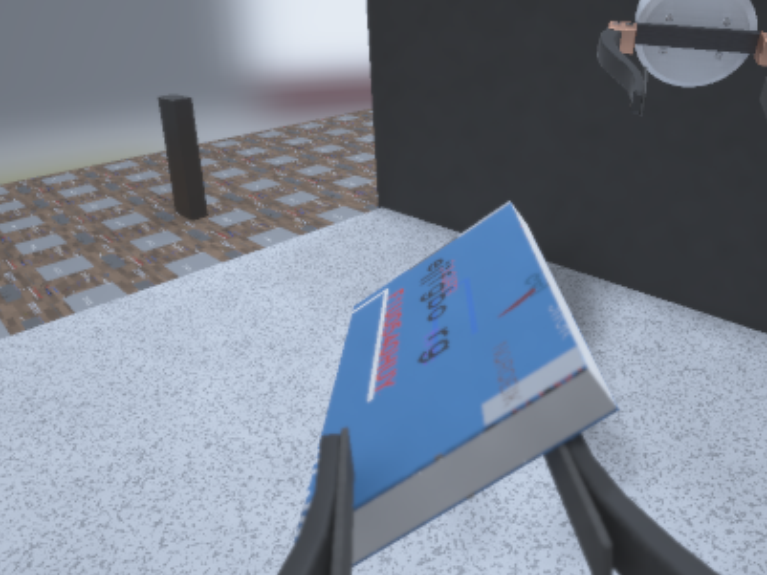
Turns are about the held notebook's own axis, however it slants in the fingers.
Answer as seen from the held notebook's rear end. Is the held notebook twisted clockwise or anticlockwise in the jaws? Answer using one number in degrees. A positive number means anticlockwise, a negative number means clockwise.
31
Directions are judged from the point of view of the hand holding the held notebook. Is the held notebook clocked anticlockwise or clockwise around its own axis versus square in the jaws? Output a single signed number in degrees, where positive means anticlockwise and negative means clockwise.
31
